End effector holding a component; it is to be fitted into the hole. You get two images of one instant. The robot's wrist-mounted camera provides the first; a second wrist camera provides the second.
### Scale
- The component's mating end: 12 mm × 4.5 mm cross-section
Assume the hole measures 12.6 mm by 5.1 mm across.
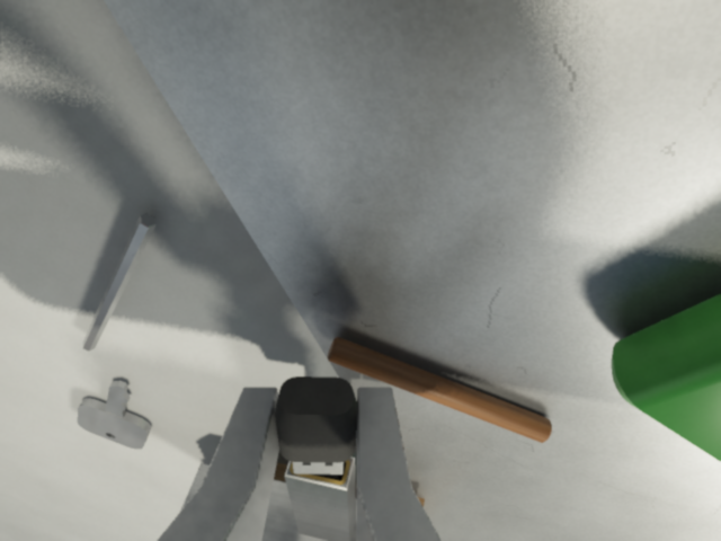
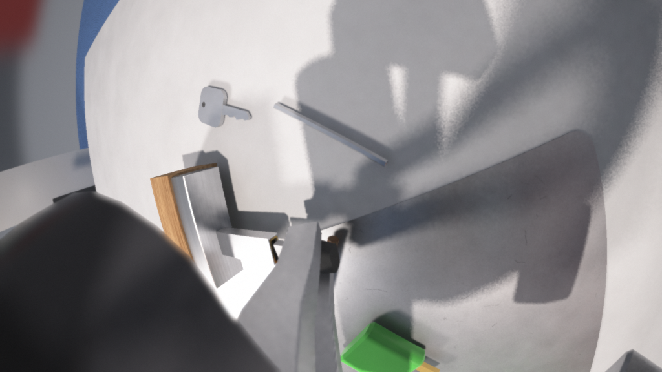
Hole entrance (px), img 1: (320, 466)
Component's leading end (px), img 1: (318, 465)
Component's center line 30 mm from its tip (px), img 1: (316, 401)
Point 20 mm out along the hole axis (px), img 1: (315, 429)
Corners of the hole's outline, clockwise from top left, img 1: (299, 451), (346, 462), (341, 481), (293, 470)
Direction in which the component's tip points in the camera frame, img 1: [-0.04, 0.70, 0.72]
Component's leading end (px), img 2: (278, 250)
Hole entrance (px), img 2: (276, 249)
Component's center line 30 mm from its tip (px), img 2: (330, 257)
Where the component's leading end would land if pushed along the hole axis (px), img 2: (275, 250)
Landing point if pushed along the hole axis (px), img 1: (319, 469)

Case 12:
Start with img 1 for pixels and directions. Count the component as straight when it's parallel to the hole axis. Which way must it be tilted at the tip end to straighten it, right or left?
right

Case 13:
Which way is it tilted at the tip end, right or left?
left

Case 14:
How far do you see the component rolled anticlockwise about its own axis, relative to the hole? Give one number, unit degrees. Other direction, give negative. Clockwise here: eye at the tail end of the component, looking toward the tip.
13

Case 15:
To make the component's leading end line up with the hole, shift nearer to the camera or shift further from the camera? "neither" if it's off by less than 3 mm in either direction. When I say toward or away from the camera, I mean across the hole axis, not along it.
neither

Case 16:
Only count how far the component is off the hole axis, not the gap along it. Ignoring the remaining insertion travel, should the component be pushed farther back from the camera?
Yes.

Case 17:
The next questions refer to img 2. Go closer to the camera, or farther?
Farther.

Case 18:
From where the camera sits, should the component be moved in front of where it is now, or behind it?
behind

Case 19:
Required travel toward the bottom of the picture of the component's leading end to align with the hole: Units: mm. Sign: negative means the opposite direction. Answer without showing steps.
0
